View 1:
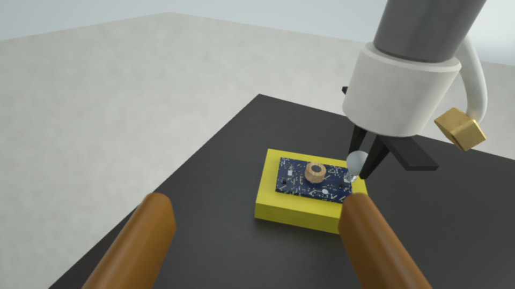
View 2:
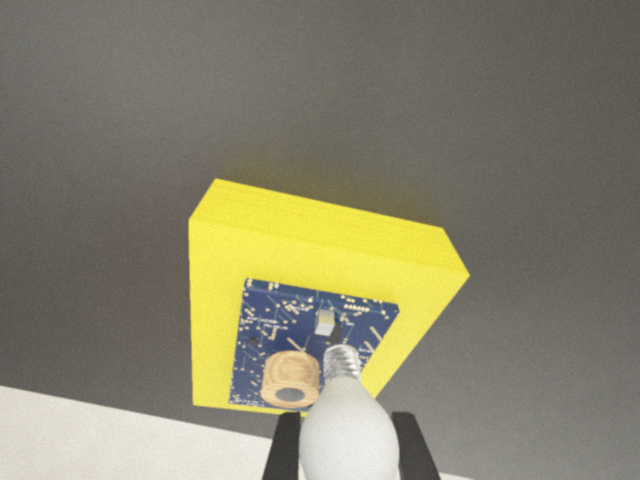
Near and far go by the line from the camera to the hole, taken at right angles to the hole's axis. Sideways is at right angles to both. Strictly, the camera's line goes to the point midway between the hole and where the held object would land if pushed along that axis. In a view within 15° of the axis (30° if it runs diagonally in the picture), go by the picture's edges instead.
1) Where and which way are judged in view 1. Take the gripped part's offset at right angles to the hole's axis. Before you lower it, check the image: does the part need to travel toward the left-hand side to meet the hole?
Yes
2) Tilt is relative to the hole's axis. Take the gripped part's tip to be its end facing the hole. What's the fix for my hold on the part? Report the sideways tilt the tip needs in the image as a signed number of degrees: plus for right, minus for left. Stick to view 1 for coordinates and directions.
2.3°
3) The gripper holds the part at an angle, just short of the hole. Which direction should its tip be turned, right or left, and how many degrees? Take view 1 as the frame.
Right, 2.3 degrees
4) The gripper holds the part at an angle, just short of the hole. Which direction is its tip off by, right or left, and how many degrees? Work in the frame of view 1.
Left, 2.3 degrees
